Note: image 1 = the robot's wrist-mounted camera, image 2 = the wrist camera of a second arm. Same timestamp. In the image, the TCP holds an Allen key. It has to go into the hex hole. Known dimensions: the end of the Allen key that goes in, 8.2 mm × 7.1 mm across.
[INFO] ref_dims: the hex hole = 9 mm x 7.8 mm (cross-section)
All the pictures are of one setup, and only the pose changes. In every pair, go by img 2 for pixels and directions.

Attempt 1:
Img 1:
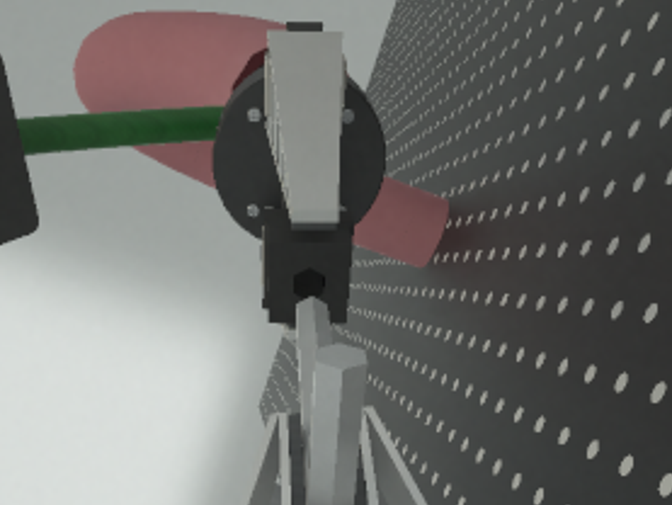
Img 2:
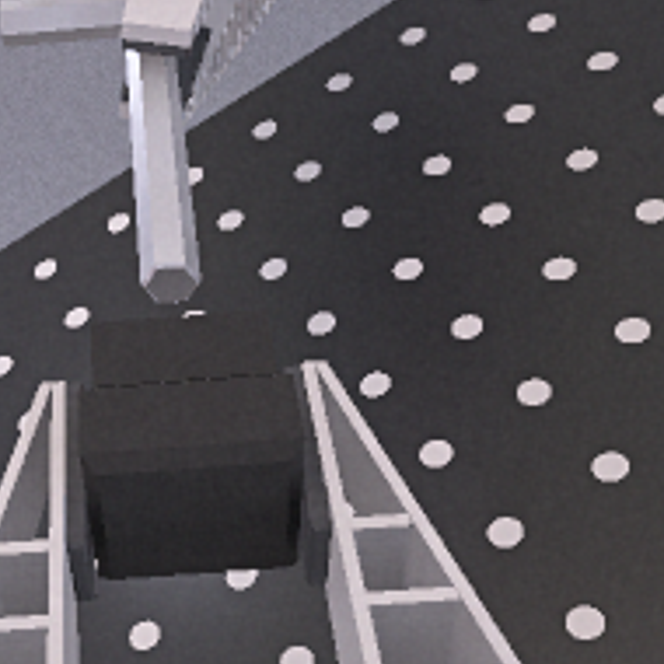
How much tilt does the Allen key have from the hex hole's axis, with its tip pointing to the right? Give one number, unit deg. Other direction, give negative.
0

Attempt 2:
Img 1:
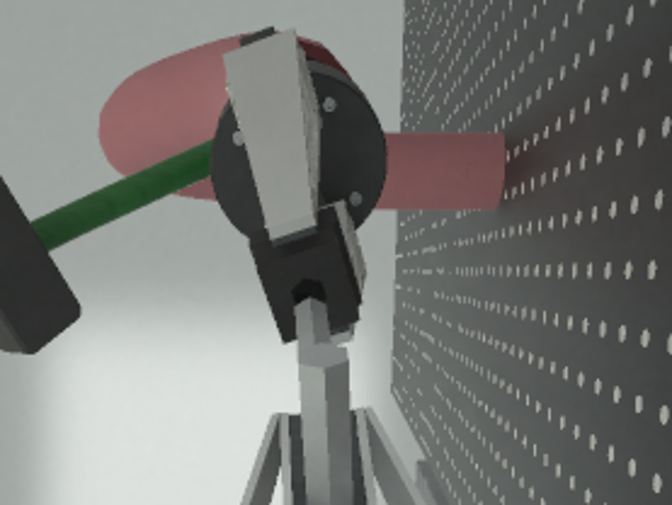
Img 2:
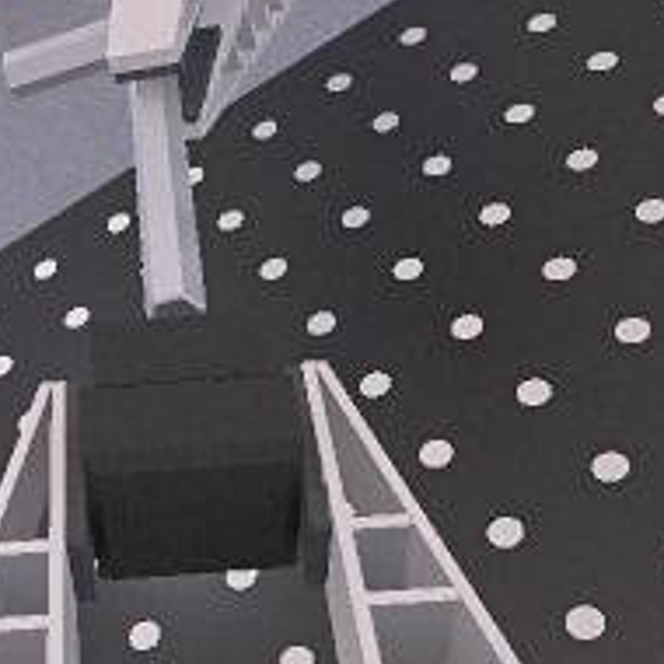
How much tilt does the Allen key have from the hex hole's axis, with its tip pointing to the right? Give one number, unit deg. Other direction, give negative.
0
